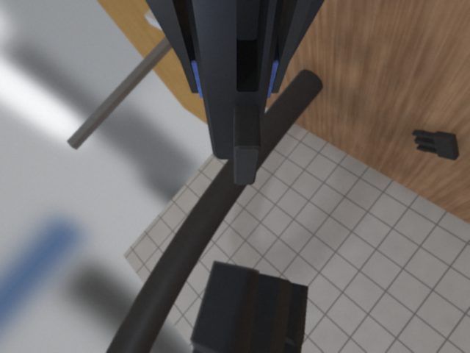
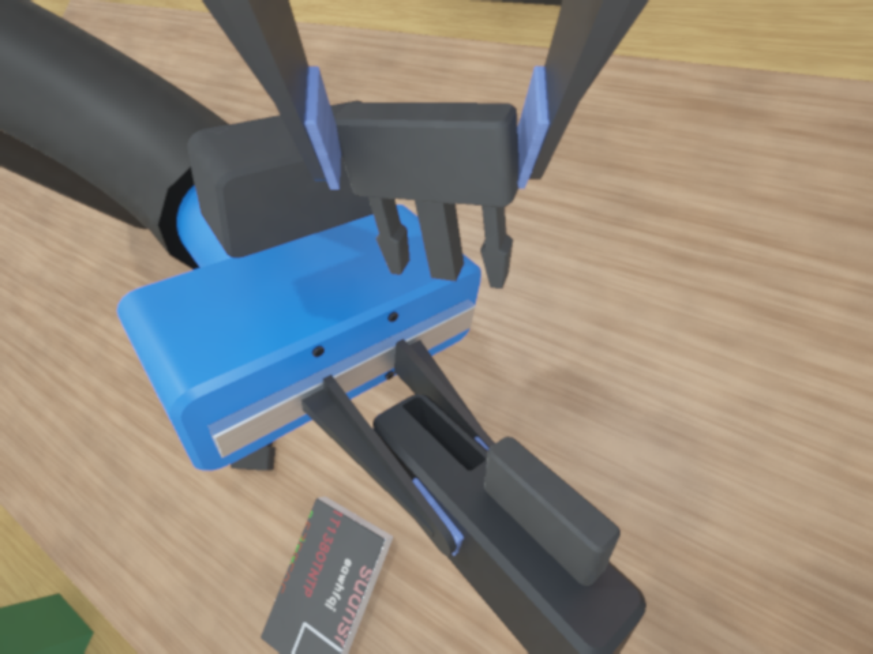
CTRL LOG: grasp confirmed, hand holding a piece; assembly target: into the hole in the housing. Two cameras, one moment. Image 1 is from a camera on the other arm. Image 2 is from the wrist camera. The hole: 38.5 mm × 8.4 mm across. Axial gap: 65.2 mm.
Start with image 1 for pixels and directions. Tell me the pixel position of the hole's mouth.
[249, 50]
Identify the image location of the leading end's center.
[270, 276]
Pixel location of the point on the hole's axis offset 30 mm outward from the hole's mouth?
[252, 135]
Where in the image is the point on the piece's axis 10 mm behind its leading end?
[261, 328]
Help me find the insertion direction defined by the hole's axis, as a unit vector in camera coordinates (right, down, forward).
[0.00, -0.93, 0.37]
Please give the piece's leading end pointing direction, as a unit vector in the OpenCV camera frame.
[0.21, -0.91, 0.35]
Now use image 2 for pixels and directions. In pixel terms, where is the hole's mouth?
[441, 431]
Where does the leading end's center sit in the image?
[448, 272]
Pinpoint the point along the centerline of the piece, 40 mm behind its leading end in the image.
[424, 138]
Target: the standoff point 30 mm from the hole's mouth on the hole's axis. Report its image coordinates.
[442, 370]
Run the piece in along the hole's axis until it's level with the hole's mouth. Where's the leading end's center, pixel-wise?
[444, 424]
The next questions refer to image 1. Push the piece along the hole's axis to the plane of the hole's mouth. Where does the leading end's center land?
[259, 45]
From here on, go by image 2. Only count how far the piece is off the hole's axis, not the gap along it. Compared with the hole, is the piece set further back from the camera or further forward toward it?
Further back
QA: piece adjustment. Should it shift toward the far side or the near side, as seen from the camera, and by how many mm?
Near side, 3.2 mm
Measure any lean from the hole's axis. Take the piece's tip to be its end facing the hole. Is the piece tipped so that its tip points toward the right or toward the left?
Its tip points toward the right.
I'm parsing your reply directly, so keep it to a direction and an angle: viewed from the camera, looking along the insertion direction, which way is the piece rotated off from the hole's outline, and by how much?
counterclockwise 29°
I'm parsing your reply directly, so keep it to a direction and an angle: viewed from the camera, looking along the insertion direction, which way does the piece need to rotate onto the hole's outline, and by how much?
clockwise 29°
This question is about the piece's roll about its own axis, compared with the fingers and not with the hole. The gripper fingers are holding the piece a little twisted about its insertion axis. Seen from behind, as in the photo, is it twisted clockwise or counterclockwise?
Clockwise
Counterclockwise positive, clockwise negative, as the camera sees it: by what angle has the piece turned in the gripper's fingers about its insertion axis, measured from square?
-22°
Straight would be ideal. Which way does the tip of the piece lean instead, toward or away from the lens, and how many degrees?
Away from the lens, 9°
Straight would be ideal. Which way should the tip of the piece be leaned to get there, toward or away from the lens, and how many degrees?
Toward the lens, 9°
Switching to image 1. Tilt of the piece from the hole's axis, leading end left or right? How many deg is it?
right, 12°
